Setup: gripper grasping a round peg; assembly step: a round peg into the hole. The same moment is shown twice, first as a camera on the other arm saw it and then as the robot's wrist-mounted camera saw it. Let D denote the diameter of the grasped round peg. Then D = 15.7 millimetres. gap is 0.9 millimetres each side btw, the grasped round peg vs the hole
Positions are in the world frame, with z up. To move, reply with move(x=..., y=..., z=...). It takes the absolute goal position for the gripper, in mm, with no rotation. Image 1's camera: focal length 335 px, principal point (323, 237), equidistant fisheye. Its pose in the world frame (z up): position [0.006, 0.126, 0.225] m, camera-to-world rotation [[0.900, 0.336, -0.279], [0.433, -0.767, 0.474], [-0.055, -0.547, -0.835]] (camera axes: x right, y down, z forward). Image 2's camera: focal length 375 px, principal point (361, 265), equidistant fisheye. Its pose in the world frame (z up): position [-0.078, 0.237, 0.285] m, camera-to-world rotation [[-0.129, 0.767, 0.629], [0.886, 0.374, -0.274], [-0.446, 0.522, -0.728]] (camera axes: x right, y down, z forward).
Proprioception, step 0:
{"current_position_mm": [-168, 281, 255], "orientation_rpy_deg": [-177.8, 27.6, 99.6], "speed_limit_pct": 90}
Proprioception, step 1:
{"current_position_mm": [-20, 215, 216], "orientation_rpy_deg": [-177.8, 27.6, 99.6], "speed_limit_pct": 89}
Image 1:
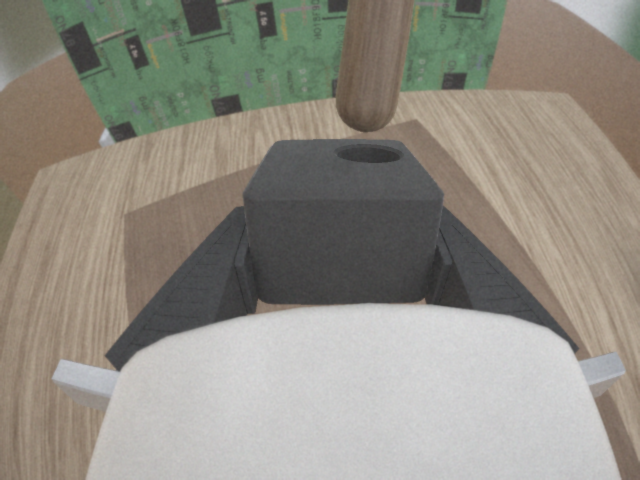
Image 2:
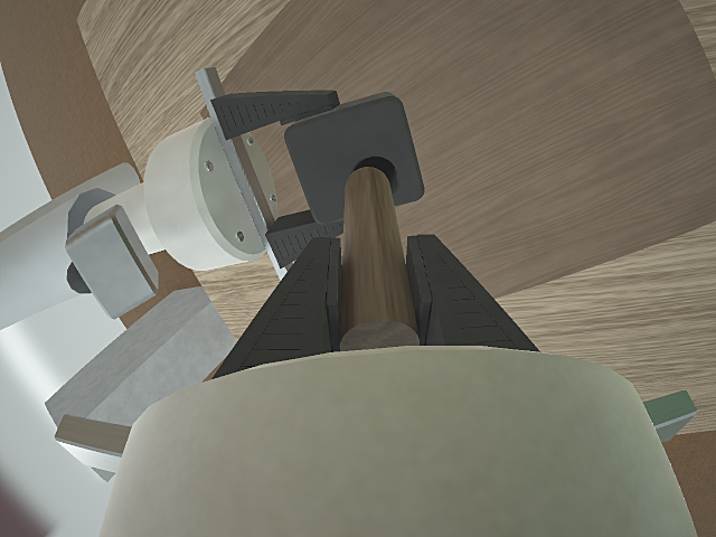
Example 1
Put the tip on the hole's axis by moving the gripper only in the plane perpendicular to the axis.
move(x=-19, y=218, z=215)
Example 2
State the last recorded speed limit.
89%
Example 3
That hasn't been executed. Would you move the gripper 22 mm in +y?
move(x=-20, y=237, z=216)
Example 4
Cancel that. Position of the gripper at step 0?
[-168, 281, 255]
